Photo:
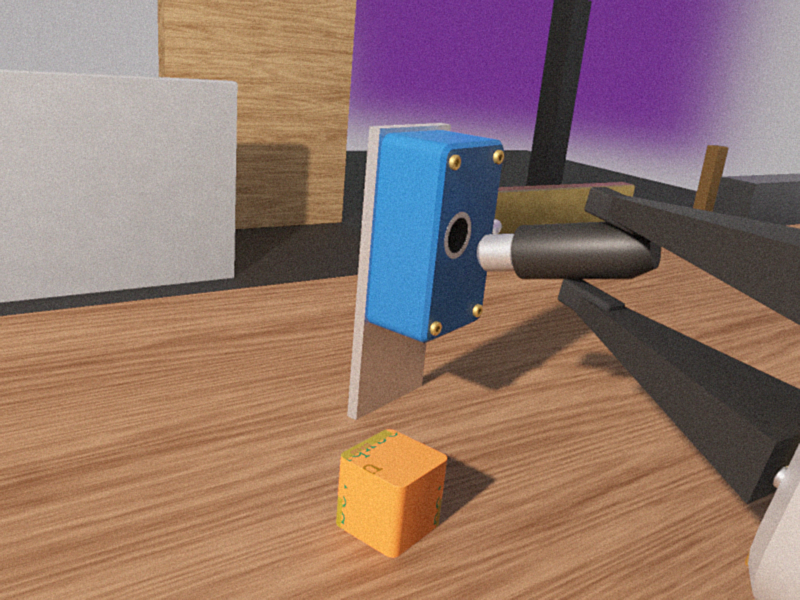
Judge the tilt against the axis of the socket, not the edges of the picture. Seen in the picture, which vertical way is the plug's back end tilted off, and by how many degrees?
Up, 14.8°

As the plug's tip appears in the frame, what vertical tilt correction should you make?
Tip tilted up

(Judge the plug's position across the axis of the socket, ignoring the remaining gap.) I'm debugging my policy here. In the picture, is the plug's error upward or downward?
Downward

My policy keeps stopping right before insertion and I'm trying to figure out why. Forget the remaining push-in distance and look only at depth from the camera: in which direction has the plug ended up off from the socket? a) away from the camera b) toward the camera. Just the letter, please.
a

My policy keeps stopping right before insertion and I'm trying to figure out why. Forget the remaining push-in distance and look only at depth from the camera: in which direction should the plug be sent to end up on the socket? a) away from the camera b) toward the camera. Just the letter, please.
b
